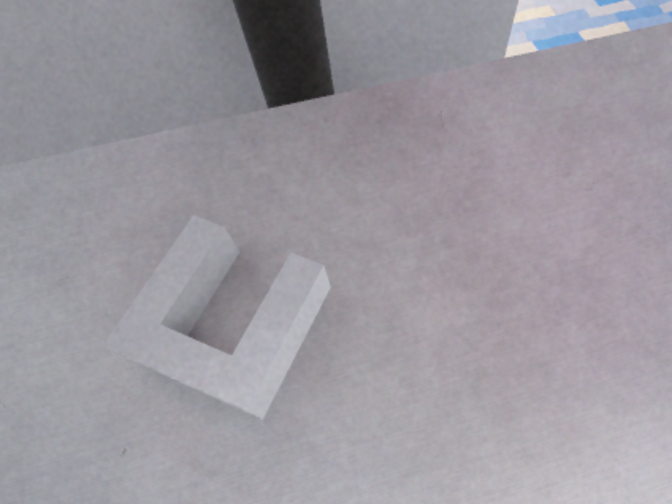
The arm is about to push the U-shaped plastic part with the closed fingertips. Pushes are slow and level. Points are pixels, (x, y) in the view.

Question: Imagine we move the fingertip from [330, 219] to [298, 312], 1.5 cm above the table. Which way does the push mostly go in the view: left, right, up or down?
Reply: down

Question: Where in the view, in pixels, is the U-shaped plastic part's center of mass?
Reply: [220, 323]

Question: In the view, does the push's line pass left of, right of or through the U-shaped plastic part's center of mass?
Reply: Right of it

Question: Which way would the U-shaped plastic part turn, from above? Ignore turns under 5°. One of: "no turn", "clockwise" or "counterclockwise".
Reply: clockwise
